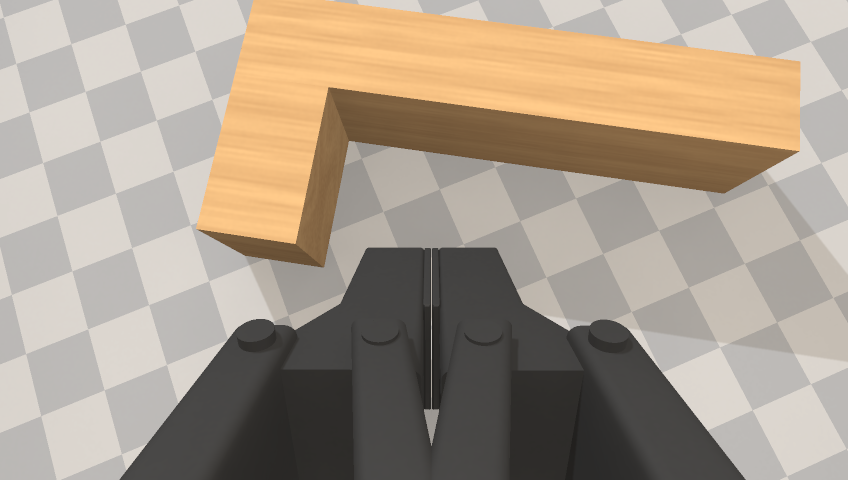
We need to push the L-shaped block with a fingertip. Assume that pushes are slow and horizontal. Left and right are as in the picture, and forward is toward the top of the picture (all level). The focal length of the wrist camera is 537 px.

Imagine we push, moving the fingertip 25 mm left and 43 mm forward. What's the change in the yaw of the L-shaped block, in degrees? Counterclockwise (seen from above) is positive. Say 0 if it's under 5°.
-33
